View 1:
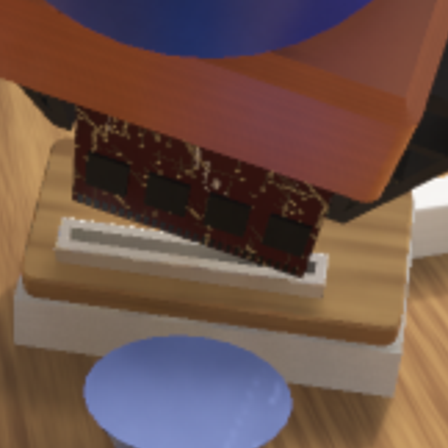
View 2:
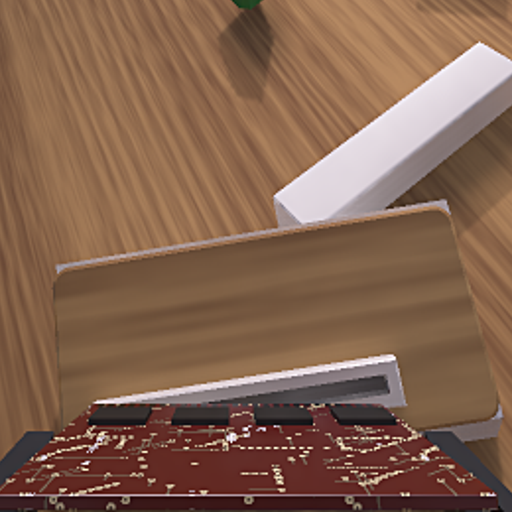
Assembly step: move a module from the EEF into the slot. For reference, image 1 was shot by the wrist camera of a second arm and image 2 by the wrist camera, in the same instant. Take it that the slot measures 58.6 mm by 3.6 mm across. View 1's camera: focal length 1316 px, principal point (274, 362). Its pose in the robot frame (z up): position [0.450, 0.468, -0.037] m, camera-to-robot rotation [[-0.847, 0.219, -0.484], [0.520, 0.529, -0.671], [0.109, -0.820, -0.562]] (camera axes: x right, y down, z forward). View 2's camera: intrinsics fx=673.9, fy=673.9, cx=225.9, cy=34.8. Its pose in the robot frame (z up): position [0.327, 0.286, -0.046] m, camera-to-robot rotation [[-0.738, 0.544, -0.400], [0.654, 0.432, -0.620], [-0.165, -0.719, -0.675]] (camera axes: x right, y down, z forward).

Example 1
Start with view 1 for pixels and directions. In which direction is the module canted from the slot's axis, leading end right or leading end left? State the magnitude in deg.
6° left

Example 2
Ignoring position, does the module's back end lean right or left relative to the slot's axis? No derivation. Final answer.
right

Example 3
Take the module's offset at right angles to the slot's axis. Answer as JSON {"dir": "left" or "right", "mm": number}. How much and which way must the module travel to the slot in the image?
{"dir": "right", "mm": 0.9}

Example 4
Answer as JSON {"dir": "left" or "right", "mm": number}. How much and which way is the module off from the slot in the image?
{"dir": "left", "mm": 0.9}

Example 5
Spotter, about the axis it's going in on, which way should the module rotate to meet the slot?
Counterclockwise

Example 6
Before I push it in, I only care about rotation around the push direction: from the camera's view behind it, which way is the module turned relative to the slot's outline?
Clockwise

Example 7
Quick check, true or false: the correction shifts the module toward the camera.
True

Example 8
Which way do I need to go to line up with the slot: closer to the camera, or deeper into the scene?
Closer to the camera.

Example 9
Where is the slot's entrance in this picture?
(192, 250)

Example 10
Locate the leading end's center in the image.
(188, 237)

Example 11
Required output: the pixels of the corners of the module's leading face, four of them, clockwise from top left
(77, 196), (301, 273), (299, 278), (75, 202)

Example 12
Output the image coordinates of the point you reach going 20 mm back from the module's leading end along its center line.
(198, 188)

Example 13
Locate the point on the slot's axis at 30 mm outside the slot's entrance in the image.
(192, 174)

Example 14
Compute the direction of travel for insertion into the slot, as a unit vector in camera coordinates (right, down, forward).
[-0.06, 0.47, 0.88]

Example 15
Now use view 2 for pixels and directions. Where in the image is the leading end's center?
(236, 408)

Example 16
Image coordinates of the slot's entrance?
(244, 406)

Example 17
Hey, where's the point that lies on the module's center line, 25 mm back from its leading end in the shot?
(238, 434)

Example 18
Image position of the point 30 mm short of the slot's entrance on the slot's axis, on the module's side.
(228, 441)

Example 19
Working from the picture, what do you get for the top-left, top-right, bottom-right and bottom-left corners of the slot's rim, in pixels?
(102, 418), (386, 374), (390, 393), (103, 438)

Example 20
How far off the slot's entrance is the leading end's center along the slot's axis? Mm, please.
4.3 mm

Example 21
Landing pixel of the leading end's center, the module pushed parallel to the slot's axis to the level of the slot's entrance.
(238, 403)

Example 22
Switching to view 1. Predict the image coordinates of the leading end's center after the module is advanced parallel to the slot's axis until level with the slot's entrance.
(188, 247)
